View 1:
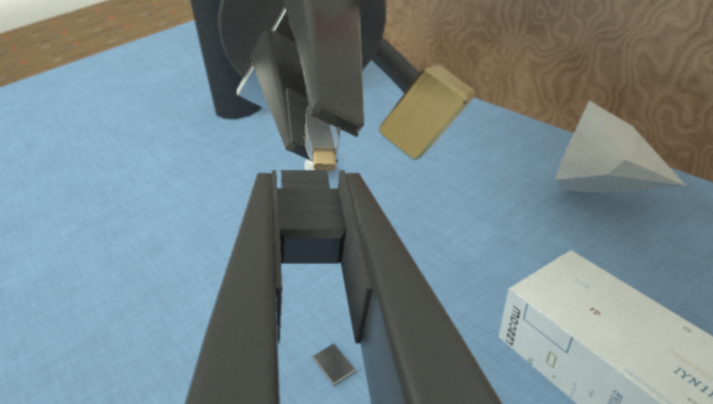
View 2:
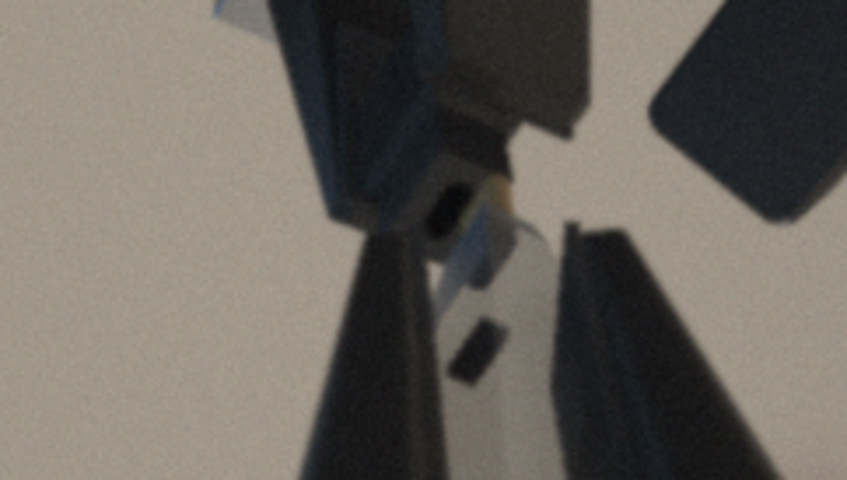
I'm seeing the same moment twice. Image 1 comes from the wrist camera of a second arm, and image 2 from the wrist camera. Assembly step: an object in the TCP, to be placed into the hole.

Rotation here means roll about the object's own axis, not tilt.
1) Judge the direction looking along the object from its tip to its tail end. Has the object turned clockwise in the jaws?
no
